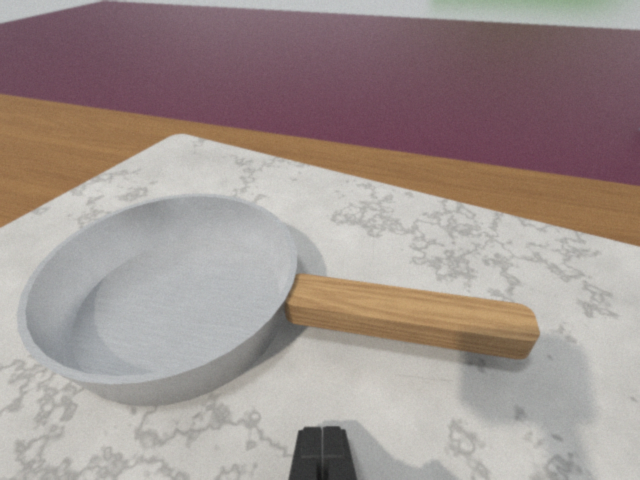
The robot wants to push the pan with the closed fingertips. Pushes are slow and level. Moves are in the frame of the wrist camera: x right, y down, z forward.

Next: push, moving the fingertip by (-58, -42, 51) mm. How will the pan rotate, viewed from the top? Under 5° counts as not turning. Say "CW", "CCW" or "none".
none

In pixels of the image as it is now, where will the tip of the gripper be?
(212, 320)
